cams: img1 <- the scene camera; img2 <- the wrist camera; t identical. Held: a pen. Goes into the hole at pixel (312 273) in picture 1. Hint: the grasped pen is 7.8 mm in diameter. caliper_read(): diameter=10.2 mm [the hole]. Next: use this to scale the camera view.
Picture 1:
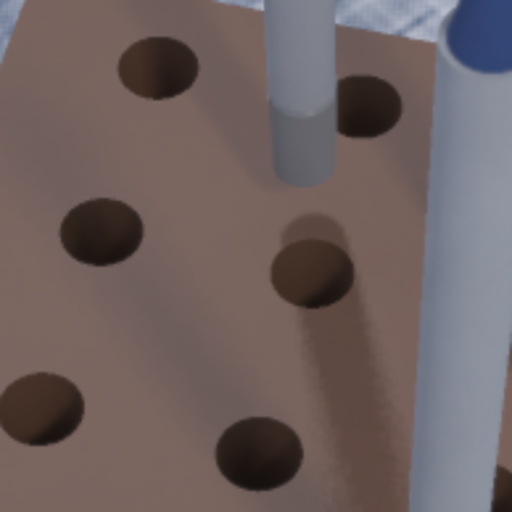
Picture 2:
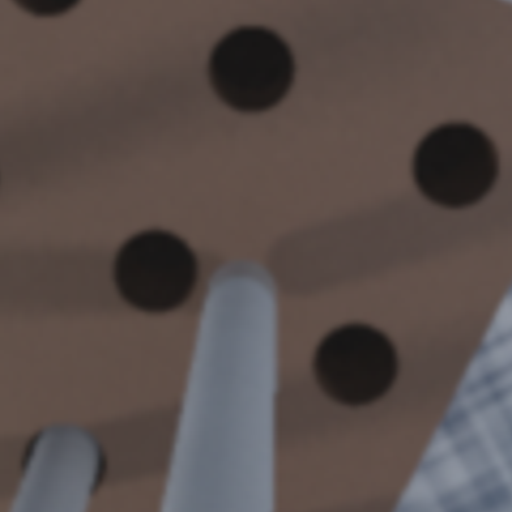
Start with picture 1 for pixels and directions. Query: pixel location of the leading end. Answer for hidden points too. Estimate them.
(304, 166)
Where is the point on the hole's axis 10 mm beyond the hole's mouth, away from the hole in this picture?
(312, 221)
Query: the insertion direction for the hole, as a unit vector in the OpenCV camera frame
[-0.01, 0.45, 0.90]
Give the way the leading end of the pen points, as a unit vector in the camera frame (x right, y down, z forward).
[0.01, 0.43, 0.90]
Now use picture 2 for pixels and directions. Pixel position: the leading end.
(242, 292)
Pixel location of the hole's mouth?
(155, 271)
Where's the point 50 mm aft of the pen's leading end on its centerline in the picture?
(232, 377)
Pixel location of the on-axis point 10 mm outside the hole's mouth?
(151, 285)
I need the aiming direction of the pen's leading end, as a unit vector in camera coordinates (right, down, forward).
[0.09, -0.20, 0.98]
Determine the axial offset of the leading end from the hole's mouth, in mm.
7 mm
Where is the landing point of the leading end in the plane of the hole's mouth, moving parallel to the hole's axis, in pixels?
(242, 281)
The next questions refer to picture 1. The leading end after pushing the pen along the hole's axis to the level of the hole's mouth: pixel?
(304, 204)
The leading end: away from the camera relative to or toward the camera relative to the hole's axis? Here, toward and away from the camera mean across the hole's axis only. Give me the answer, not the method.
Away
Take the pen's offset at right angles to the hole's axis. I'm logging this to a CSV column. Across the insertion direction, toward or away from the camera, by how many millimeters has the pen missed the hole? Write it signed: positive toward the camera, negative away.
-10
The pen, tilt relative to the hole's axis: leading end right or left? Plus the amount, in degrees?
Right, 1 deg
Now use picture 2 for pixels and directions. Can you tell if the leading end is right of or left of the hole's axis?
Right
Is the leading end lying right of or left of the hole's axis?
Right
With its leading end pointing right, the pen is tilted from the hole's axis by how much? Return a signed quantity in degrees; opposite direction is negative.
+1
